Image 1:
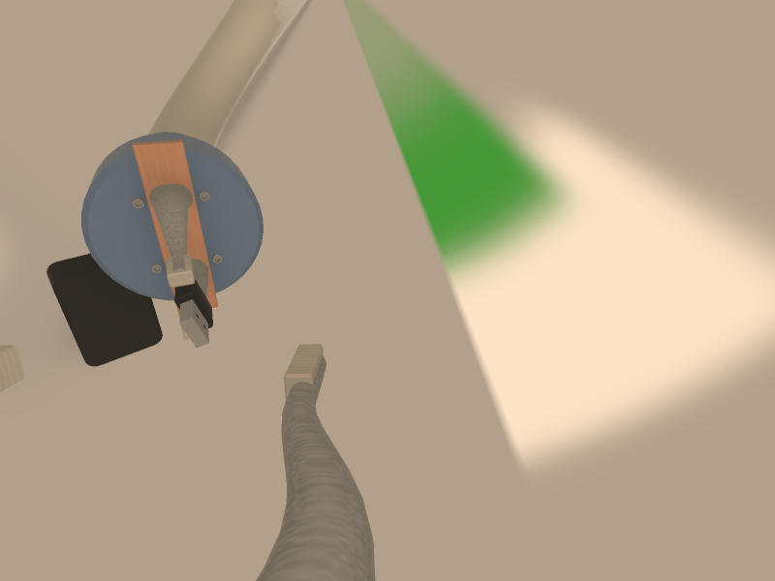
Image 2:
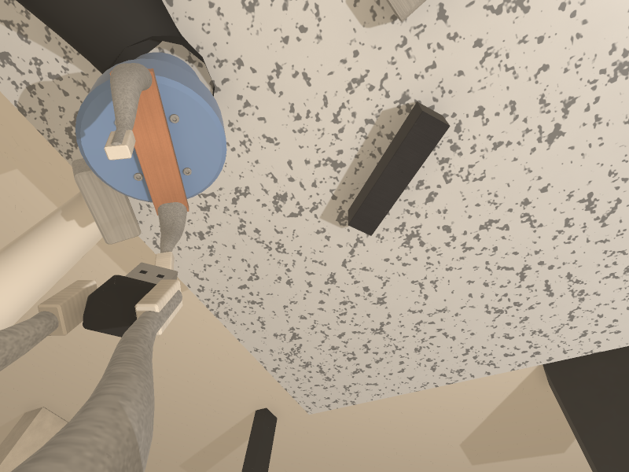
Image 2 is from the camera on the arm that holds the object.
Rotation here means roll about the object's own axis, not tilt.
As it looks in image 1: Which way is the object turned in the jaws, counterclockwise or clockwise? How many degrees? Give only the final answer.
counterclockwise, 15.4°
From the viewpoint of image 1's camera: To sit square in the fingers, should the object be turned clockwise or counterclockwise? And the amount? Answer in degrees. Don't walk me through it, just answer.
clockwise, 15.4°
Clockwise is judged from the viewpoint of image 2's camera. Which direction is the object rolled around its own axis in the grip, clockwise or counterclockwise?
clockwise
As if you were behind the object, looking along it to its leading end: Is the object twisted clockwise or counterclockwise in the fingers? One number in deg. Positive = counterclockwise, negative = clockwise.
-15.4
